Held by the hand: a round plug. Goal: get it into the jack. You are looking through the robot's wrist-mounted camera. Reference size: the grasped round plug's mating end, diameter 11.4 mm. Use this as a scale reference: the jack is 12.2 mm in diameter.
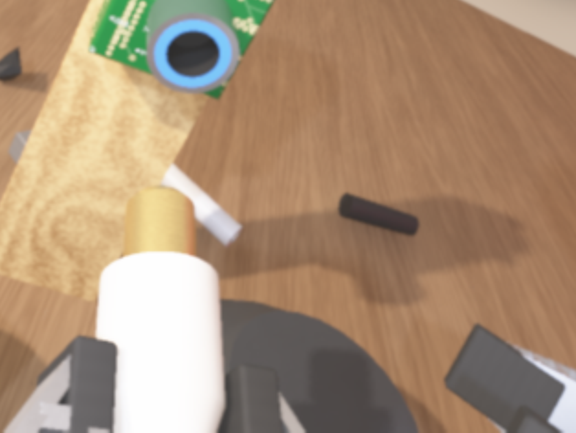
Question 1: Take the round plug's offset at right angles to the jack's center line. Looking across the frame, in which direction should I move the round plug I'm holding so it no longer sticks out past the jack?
To the right.
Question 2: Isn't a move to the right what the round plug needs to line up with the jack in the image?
Yes
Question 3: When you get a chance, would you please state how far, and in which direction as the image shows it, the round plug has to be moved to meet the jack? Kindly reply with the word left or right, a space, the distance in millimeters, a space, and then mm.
right 7.2 mm
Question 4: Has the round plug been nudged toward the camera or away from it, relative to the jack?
Away from it
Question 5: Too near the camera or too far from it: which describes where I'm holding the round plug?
Too far from it.
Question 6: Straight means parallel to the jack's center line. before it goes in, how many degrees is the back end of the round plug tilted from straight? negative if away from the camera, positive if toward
-17°
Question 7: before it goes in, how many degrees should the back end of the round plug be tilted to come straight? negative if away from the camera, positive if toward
+17°
